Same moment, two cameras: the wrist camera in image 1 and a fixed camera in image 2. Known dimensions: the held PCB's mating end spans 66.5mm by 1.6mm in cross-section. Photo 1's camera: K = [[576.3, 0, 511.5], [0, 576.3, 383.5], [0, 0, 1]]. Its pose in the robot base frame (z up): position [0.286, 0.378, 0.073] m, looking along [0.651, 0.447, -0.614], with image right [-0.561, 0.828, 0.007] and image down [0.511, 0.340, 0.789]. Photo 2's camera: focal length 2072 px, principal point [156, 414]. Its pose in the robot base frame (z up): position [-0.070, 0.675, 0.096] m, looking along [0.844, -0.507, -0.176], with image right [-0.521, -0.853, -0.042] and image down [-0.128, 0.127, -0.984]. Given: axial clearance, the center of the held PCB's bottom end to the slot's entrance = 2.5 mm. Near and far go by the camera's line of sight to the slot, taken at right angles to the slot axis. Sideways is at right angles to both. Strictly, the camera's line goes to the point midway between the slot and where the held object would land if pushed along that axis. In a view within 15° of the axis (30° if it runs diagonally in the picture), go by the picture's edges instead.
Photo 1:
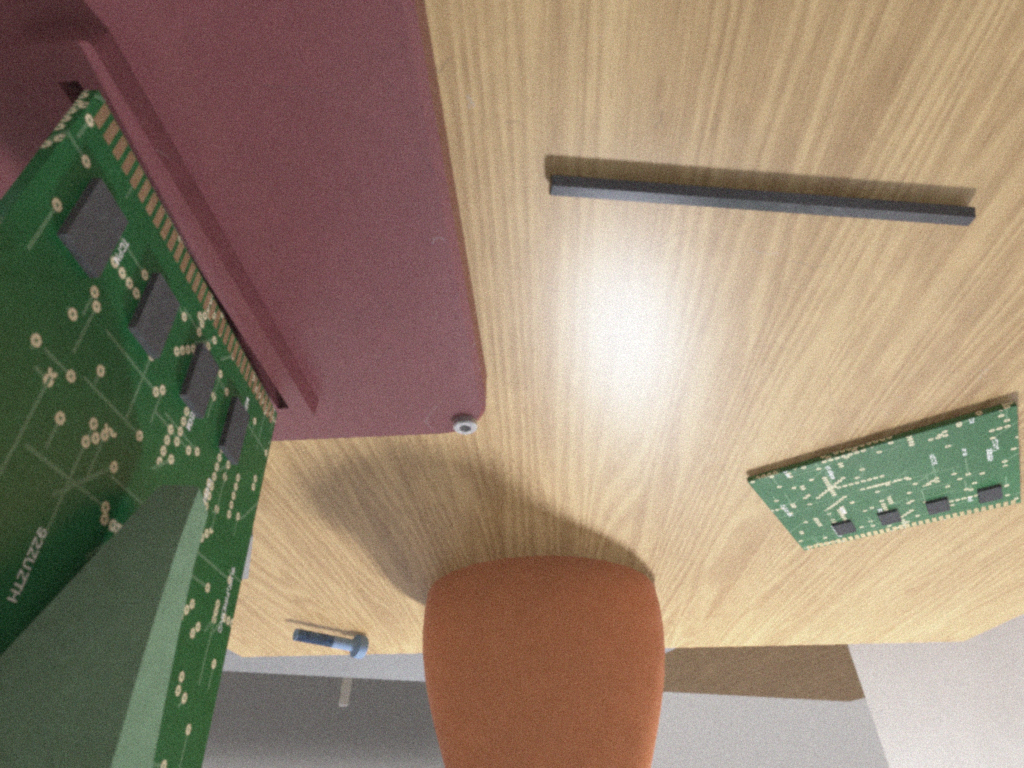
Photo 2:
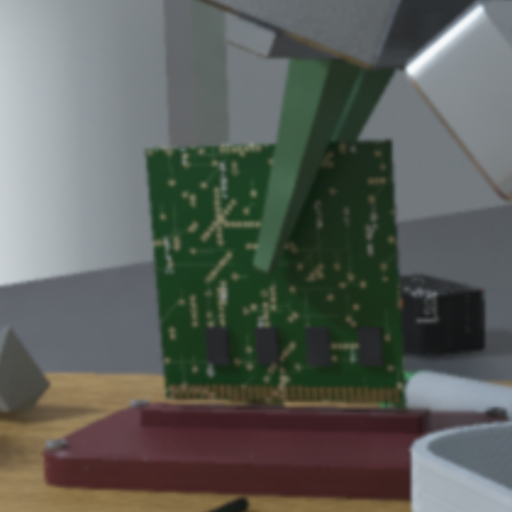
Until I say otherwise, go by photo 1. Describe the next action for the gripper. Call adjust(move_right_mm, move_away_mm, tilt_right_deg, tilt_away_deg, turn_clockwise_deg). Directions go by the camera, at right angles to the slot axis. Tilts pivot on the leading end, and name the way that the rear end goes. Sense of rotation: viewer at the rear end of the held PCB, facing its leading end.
adjust(-0.8, 1.6, -3, 1, -5)
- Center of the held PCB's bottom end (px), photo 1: [208, 297]
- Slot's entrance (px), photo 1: [205, 290]
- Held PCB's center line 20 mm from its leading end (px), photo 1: [173, 397]
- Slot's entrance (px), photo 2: [282, 409]
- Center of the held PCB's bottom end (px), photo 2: [283, 401]
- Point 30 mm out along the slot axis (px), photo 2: [279, 294]
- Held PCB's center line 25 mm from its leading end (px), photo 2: [276, 306]
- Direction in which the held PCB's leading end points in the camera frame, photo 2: [0.08, 0.97, 0.22]
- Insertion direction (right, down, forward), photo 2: [0.04, 0.98, 0.18]
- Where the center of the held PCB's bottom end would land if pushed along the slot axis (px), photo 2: [283, 410]
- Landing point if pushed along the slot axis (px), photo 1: [213, 286]
